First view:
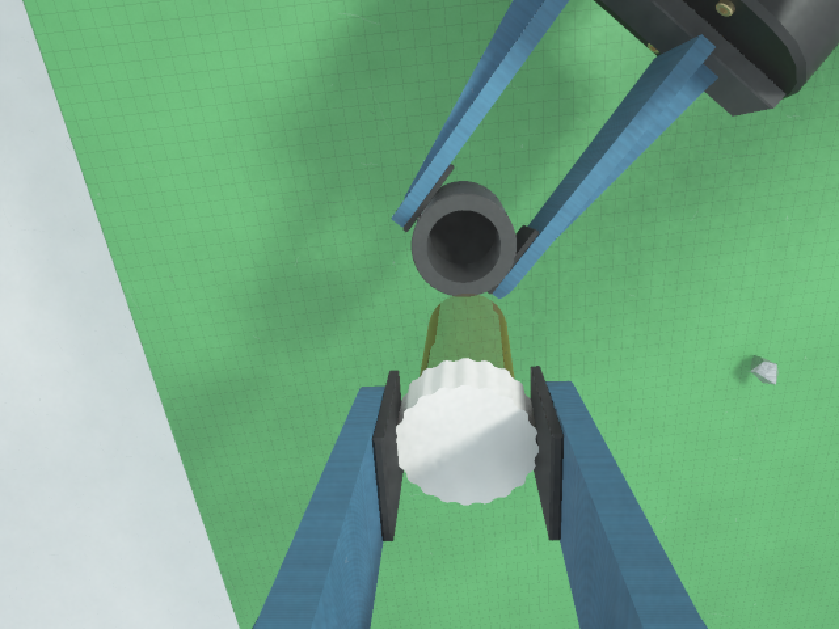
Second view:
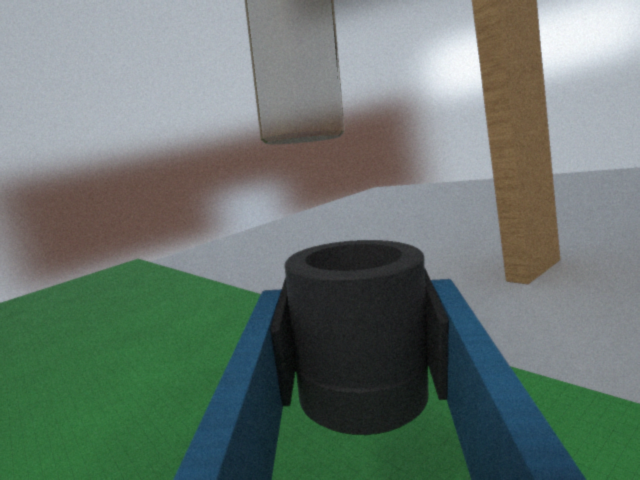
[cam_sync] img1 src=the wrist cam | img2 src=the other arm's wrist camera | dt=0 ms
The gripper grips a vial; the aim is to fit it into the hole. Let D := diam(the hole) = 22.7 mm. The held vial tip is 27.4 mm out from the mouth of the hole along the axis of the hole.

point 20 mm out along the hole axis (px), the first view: (464, 263)
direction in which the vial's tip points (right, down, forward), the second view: [0.09, 0.98, 0.16]
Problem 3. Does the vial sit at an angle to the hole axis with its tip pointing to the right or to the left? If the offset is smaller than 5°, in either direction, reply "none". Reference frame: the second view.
none
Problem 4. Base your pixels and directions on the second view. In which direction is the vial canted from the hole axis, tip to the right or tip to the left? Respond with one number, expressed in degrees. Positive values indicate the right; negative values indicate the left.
0.5
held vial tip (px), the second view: (303, 140)
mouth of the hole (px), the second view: (353, 255)
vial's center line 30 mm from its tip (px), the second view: (290, 11)
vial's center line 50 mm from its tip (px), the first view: (465, 439)
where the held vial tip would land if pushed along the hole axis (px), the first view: (465, 297)
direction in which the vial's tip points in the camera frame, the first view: [0.09, -0.39, 0.92]
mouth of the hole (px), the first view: (463, 247)
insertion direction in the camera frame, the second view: [0.09, 0.97, 0.22]
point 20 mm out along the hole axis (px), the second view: (347, 169)
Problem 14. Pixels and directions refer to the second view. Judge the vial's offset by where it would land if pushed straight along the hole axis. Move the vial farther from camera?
No
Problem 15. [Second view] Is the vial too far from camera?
Yes
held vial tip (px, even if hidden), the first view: (467, 328)
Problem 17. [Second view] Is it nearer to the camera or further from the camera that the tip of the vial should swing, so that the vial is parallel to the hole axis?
further
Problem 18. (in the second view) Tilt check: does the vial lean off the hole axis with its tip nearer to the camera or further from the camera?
nearer
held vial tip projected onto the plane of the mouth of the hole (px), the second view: (312, 246)
